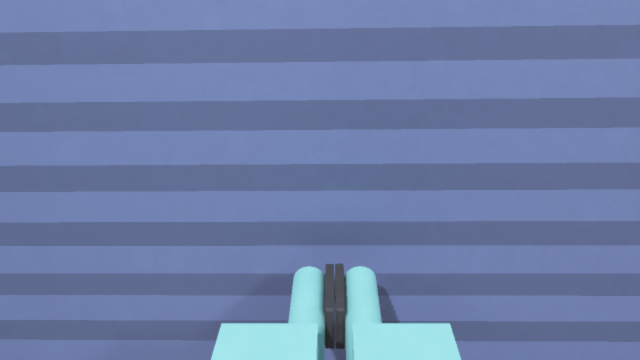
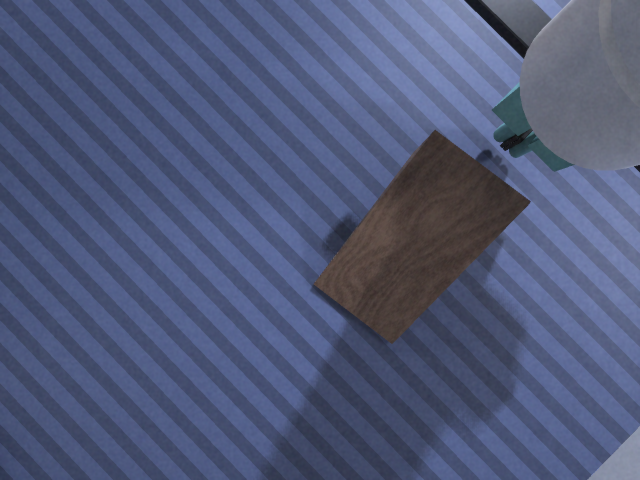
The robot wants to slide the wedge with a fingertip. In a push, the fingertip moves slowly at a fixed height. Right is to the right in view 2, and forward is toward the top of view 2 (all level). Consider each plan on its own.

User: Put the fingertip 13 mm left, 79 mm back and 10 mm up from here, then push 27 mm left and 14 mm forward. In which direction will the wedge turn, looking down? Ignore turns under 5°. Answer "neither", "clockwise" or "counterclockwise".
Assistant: clockwise

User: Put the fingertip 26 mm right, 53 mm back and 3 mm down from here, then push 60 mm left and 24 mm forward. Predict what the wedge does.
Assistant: It slides, and turns counterclockwise by about 40° (seen from above).

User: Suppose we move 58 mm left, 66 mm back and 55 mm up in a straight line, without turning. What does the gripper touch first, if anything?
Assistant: The wedge

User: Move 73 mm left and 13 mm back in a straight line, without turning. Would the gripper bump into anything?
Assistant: Yes

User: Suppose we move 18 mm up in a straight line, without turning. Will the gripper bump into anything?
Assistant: No

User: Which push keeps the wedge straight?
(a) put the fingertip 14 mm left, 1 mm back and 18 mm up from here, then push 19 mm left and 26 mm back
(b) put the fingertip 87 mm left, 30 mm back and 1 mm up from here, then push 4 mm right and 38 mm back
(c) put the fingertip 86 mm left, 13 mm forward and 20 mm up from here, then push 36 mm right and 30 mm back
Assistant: (a)

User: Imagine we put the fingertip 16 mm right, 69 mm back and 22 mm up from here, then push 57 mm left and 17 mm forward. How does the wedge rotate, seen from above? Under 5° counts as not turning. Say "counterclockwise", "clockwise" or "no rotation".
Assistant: no rotation

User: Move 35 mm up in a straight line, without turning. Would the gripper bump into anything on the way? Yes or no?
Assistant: No

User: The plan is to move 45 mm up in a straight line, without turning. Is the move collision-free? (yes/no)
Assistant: yes

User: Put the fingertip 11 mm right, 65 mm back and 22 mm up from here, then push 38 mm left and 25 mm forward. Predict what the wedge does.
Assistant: It slides, and turns counterclockwise by about 20° (seen from above).

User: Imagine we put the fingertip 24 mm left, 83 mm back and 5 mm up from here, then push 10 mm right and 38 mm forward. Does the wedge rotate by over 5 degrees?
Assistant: Yes.

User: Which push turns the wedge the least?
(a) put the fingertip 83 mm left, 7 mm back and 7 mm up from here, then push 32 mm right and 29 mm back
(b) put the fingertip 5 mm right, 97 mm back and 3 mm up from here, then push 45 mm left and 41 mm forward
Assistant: (b)
